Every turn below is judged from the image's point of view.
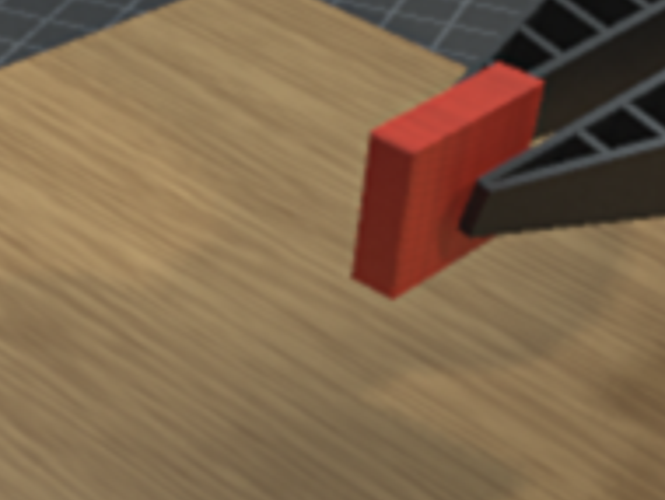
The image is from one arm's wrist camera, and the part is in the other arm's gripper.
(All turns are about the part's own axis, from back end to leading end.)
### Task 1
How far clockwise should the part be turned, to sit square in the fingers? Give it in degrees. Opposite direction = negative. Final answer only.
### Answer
13
